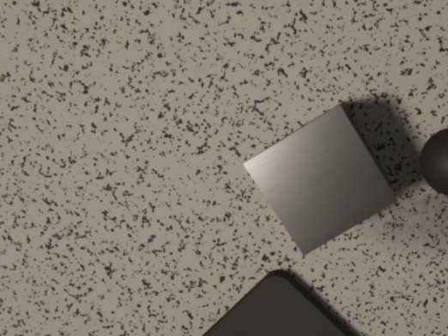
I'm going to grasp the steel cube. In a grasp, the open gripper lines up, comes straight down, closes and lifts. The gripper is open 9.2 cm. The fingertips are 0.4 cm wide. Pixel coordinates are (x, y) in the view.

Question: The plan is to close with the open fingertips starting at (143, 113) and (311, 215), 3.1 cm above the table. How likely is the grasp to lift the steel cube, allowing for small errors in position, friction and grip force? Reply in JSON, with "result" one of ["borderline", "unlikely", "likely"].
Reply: {"result": "unlikely"}
